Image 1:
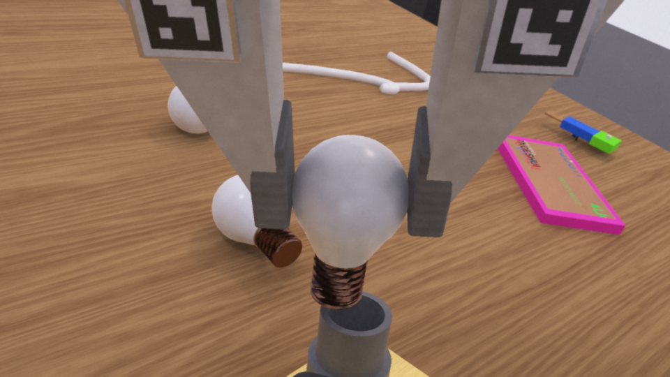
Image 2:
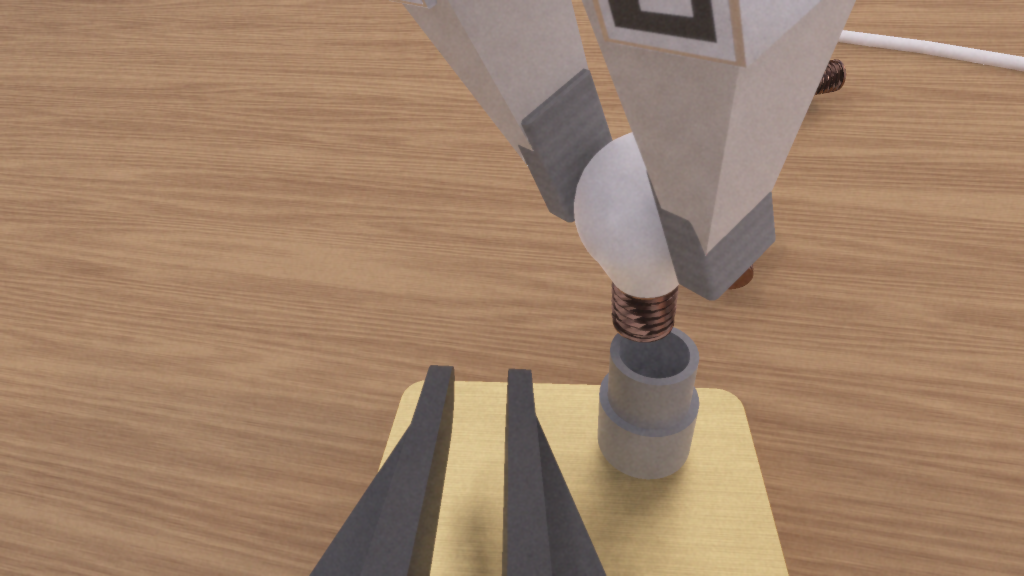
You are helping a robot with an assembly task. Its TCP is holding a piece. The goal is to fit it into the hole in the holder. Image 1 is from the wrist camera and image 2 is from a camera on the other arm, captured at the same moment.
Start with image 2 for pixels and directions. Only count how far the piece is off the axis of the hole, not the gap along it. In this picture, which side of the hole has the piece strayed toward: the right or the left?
It has strayed toward the left.

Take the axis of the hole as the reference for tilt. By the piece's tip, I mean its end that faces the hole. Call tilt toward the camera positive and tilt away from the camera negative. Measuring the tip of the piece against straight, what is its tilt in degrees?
-3°

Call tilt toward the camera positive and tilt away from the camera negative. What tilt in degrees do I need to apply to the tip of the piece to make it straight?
+3°

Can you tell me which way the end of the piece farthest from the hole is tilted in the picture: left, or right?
Left

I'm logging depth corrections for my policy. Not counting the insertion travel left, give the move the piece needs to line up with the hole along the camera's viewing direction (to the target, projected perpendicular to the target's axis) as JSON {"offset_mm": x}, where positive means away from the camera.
{"offset_mm": -5.5}

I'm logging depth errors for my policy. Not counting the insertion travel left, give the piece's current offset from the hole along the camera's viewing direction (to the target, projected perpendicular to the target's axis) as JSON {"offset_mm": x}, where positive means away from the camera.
{"offset_mm": 5.5}

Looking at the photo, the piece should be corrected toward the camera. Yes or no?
Yes
